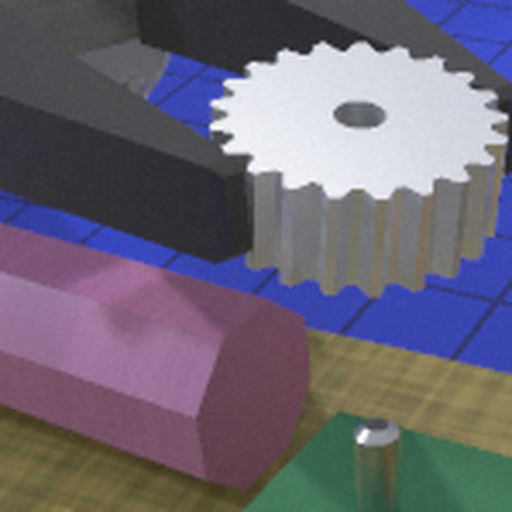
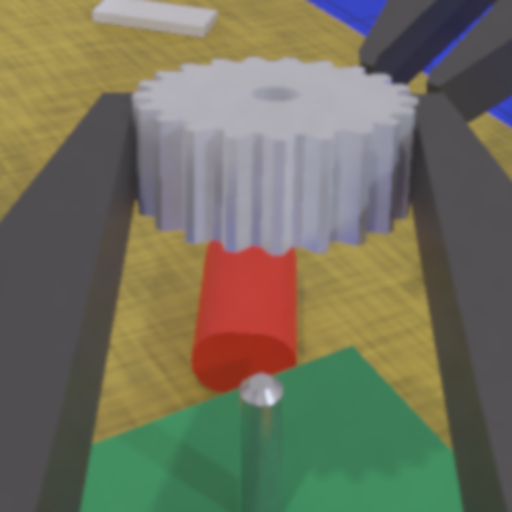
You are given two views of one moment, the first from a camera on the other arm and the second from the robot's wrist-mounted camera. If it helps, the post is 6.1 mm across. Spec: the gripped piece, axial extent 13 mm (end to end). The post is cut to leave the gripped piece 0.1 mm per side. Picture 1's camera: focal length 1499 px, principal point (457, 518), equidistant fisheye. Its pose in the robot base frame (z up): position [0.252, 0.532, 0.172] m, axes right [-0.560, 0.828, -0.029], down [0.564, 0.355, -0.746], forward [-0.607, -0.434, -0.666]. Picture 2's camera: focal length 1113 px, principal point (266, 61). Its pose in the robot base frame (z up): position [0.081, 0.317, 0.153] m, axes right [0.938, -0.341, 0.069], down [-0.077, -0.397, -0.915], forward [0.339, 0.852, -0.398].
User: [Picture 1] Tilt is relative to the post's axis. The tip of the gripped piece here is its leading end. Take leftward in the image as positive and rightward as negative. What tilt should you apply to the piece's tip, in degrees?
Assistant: -5°

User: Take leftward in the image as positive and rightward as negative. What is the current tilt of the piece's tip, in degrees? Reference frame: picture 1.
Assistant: 5°

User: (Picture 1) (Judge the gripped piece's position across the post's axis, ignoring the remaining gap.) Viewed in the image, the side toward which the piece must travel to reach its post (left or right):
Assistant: Right

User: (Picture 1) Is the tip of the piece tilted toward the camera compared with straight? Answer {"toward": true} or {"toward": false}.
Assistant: {"toward": false}

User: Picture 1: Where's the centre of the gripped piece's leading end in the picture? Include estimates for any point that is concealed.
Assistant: (353, 208)

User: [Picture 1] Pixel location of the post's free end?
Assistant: (376, 424)

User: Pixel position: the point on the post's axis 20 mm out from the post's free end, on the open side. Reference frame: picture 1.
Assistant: (372, 292)

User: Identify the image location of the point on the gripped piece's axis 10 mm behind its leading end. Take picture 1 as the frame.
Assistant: (358, 139)

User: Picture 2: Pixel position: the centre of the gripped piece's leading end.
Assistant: (272, 195)

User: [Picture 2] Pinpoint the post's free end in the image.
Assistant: (261, 382)

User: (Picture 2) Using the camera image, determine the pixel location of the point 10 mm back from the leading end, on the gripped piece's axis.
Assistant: (274, 120)

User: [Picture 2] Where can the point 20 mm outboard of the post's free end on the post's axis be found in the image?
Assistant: (261, 264)

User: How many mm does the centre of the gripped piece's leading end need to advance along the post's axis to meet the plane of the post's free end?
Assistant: 31.7 mm

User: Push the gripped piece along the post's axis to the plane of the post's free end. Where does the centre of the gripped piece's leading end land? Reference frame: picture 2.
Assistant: (271, 389)

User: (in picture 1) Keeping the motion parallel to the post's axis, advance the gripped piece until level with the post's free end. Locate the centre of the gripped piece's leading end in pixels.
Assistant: (361, 422)
